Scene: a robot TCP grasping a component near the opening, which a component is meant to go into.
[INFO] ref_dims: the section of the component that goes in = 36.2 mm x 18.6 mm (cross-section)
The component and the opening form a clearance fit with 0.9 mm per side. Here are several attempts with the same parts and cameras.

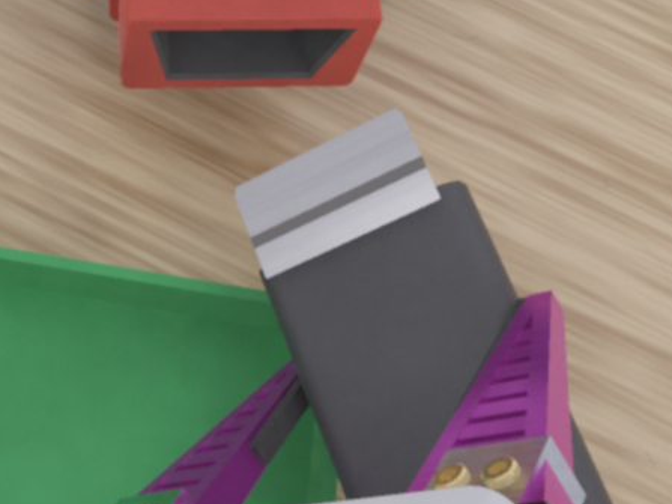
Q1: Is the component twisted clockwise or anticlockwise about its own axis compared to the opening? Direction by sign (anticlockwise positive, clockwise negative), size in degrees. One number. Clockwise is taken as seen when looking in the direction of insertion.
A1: 33
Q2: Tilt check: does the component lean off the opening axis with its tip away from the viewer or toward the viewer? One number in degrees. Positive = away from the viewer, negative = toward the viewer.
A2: -4
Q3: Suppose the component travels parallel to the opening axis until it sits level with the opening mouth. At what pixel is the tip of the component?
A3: (318, 52)

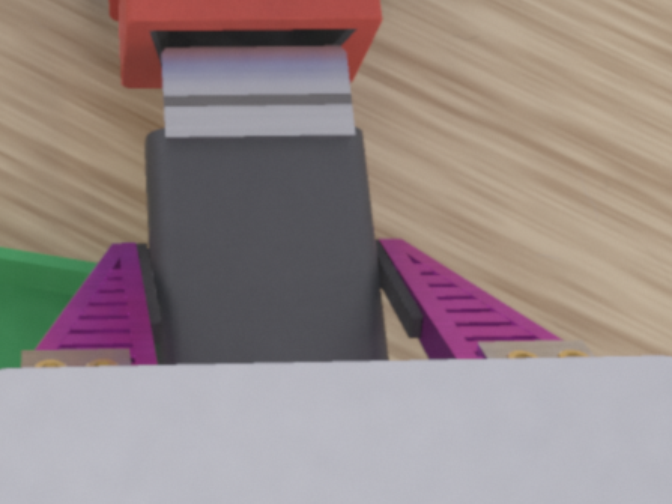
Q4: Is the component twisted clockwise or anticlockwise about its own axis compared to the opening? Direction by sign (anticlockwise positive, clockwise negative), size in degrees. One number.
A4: 0
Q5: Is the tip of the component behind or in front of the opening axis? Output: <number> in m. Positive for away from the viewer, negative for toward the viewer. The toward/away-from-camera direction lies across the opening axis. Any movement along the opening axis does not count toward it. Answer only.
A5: 0.000
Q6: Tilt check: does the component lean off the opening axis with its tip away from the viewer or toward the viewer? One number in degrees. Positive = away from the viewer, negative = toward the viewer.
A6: 0
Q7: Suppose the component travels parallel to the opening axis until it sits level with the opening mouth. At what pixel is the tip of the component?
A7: (246, 55)
